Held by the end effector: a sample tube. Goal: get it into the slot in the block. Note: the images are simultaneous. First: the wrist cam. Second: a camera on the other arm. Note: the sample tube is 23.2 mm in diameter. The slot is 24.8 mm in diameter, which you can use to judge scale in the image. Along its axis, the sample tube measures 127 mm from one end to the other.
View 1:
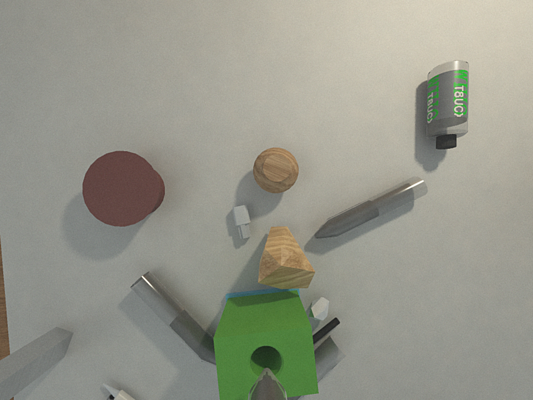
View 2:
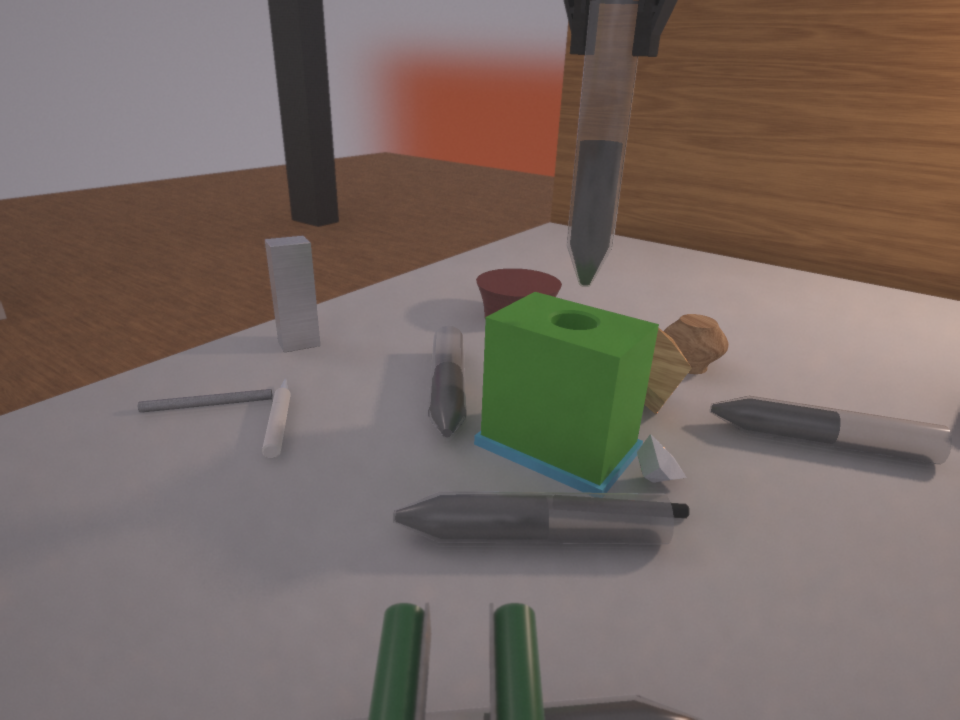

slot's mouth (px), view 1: [265, 363]
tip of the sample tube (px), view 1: [266, 371]
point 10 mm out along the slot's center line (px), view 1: [266, 372]
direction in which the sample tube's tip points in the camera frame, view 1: [-0.02, 0.00, 1.00]
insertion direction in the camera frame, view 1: [-0.02, 0.02, 1.00]
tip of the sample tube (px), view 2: [584, 285]
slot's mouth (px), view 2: [574, 319]
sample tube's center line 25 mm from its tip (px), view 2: [590, 238]
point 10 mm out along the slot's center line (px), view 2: [576, 301]
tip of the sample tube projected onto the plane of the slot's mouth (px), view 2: [581, 316]
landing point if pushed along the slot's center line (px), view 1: [266, 354]
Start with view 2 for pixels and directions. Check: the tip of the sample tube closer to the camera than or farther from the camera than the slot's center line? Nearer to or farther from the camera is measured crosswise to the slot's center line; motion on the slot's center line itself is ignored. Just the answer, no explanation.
farther
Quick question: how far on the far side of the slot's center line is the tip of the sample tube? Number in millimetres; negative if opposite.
5
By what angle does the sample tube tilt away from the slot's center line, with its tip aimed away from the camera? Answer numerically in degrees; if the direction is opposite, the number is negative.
1
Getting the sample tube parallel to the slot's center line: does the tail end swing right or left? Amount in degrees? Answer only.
0°
